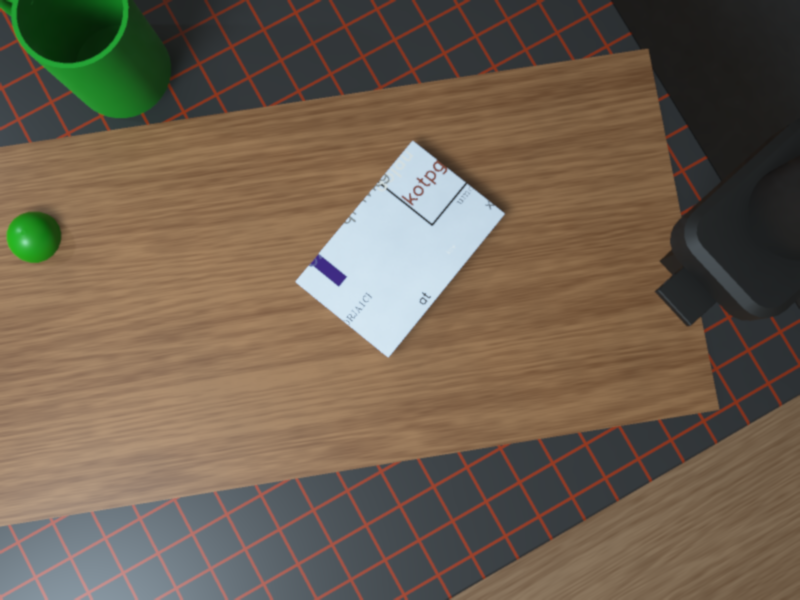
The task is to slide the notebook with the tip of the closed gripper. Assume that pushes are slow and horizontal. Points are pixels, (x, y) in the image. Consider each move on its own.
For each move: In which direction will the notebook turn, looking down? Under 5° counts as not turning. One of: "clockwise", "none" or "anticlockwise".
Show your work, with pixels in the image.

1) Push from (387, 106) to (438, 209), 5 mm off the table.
Center of mass: (400, 248)
Looking along the push, its line passes 36 mm left of the center of mass.
Pushing on the left turns it clockwise.
Answer: clockwise

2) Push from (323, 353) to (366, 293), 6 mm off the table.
Center of mass: (400, 248)
Looking along the push, its line passes 1 mm left of the center of mass.
That leaves almost no lever to turn it.
Answer: none

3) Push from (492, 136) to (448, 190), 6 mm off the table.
Center of mass: (400, 248)
The line of the push goes through the center of mass.
That leaves almost no lever to turn it.
Answer: none

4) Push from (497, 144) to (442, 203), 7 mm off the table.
Center of mass: (400, 248)
The line of the push goes through the center of mass.
That leaves almost no lever to turn it.
Answer: none
